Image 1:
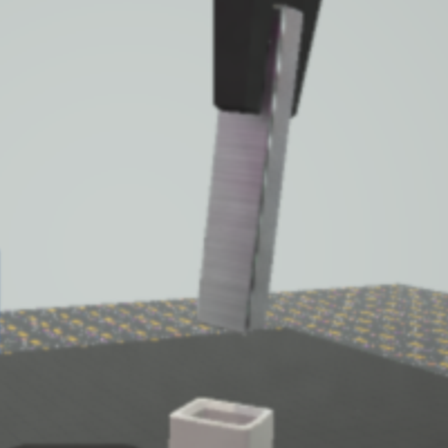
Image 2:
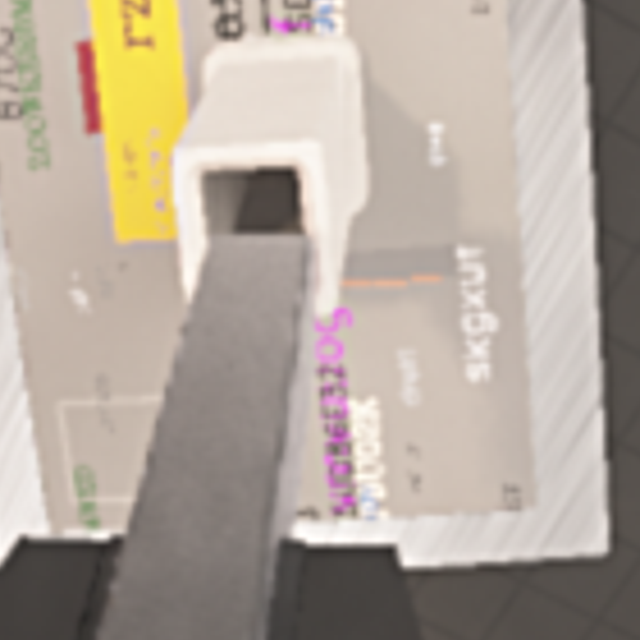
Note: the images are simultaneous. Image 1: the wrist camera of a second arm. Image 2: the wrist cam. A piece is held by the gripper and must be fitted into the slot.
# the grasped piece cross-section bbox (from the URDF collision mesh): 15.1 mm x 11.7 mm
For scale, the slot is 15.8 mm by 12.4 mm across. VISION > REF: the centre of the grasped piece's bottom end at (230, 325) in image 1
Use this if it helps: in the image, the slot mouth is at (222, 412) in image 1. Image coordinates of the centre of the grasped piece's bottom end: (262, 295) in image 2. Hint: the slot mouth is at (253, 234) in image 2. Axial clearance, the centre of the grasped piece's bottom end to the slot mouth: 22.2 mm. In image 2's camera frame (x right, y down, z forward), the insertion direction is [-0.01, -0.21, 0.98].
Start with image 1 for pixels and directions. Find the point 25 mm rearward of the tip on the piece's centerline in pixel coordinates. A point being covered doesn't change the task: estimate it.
(241, 230)

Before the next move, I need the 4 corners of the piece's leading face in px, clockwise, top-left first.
(197, 323), (215, 317), (262, 328), (245, 334)

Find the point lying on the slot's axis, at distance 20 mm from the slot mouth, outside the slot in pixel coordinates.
(224, 336)

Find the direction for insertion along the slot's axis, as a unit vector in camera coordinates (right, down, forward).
[-0.02, 0.99, 0.11]

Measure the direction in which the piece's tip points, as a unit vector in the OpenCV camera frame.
[-0.09, 0.98, 0.15]

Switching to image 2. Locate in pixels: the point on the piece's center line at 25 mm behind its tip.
(241, 404)

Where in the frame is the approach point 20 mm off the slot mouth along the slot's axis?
(235, 289)

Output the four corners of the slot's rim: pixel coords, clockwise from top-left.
(195, 174), (298, 167), (310, 293), (209, 298)

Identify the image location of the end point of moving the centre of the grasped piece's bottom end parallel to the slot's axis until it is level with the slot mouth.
(279, 233)

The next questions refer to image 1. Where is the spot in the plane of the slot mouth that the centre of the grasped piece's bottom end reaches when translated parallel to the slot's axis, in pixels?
(227, 409)

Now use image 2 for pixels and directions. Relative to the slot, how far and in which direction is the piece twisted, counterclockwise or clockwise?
It's twisted 4° clockwise.

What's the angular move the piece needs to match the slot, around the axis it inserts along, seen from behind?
4 degrees counterclockwise

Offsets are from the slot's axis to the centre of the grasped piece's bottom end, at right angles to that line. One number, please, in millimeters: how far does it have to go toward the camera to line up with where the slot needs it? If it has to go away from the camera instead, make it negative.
-1 mm

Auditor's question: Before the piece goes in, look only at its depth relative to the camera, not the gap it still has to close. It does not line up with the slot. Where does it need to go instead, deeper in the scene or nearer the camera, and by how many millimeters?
Deeper in the scene, 1 mm

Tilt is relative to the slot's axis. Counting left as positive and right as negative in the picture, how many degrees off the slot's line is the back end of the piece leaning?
-2°

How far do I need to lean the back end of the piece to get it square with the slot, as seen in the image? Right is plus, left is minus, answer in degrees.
-2°

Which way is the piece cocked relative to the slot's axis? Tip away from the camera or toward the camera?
toward

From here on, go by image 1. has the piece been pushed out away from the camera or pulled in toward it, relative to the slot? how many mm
pushed out away from the camera, 3 mm

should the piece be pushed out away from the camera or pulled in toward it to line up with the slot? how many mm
pulled in toward the camera, 3 mm

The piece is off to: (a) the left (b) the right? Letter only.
b

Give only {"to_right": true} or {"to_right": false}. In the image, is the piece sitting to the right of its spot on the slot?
{"to_right": true}

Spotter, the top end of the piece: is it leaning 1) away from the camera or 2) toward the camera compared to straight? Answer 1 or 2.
2
